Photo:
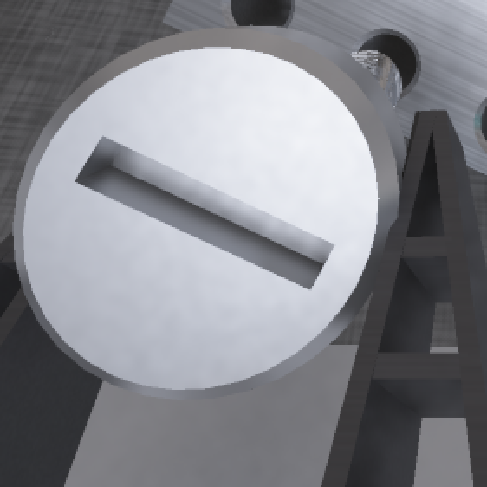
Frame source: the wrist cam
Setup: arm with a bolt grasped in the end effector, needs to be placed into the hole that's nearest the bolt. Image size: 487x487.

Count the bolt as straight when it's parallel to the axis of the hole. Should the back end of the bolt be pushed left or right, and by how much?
Left, 10°
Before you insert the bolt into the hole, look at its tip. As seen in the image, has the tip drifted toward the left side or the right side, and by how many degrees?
The left side, 10 degrees
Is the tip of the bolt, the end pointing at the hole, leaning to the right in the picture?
No
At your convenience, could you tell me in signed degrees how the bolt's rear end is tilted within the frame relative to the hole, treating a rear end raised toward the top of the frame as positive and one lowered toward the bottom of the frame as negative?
+7°
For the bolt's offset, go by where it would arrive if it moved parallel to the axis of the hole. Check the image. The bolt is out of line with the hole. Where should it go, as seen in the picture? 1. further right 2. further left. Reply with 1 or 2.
2
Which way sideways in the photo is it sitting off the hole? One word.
right
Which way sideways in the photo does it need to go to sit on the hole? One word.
left
